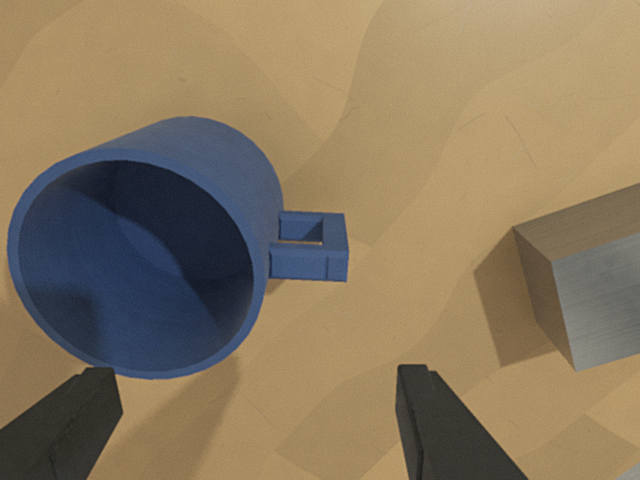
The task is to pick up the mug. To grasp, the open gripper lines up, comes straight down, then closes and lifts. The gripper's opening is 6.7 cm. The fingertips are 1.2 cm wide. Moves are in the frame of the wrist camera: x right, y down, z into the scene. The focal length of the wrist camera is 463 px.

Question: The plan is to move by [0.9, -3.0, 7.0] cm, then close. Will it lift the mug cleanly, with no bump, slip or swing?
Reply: Yes

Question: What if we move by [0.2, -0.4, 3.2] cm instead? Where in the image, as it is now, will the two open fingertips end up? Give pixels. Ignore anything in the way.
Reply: [169, 345] and [384, 343]

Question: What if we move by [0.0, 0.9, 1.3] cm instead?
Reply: [140, 408] and [387, 405]

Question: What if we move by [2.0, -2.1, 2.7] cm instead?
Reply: [225, 292] and [448, 290]

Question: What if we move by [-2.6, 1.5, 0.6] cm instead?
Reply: [28, 443] and [290, 441]

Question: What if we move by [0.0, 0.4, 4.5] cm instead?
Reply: [176, 360] and [374, 358]

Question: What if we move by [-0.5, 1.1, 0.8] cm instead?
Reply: [113, 424] and [371, 422]

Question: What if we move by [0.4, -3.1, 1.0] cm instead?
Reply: [151, 260] and [406, 257]

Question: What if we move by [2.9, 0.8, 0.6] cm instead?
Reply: [243, 414] and [506, 412]
